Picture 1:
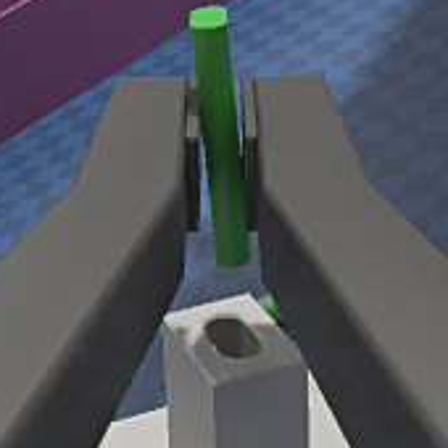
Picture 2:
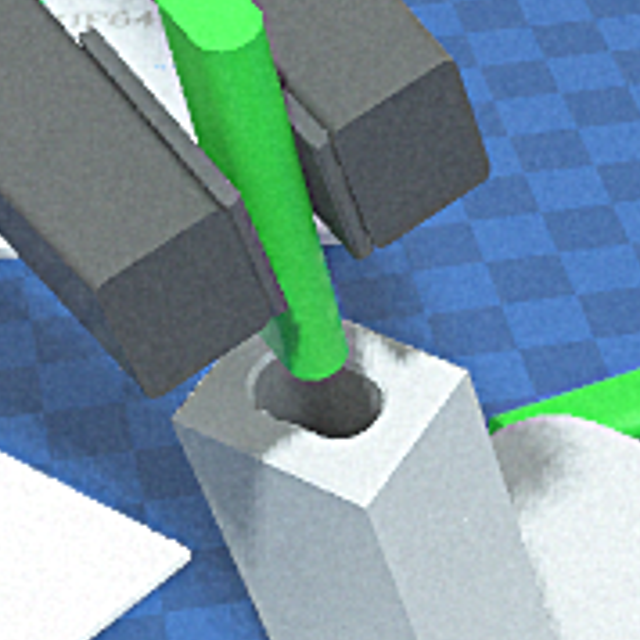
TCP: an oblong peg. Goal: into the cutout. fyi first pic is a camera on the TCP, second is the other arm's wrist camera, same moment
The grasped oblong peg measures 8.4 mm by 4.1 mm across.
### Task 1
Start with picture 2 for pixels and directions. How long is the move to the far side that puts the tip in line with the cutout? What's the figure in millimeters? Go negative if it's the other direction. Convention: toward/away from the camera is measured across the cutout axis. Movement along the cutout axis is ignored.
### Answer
3.0

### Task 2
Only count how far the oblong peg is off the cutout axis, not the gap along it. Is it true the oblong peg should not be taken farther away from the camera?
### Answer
No

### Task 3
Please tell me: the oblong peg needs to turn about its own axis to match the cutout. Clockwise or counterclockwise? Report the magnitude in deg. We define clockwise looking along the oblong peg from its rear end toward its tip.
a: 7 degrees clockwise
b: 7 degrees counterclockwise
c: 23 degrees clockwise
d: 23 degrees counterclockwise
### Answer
d

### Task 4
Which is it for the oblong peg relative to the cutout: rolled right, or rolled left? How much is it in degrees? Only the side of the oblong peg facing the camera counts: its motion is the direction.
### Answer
23 degrees left

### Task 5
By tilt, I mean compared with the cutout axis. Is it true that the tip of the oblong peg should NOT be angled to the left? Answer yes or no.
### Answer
yes

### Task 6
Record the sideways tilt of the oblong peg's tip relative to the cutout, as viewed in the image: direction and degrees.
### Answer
Left, 4°

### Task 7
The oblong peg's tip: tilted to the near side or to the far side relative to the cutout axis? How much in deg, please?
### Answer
0 degrees

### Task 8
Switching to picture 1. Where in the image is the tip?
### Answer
(233, 250)

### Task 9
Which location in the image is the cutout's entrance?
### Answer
(232, 334)

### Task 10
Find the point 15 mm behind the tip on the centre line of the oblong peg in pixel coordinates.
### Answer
(221, 133)

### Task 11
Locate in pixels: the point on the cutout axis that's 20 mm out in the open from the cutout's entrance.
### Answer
(226, 180)

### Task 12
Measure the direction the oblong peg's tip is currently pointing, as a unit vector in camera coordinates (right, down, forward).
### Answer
[0.09, 0.95, 0.30]

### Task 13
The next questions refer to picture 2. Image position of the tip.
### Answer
(298, 333)

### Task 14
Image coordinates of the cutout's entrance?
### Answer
(316, 391)

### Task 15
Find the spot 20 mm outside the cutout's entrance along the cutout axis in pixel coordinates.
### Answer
(240, 195)

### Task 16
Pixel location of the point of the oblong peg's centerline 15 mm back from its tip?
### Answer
(253, 172)

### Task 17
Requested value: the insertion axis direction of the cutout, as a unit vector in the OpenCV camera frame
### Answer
[0.19, 0.68, 0.70]

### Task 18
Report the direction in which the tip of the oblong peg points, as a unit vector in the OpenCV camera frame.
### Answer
[0.13, 0.71, 0.69]

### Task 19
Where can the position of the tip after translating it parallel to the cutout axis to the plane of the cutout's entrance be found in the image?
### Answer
(333, 422)

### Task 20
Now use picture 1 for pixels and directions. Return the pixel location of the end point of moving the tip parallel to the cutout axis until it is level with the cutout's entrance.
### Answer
(235, 320)

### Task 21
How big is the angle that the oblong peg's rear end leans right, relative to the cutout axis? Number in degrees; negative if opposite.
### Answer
-4

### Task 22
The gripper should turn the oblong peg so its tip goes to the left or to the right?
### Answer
So the tip goes to the left.
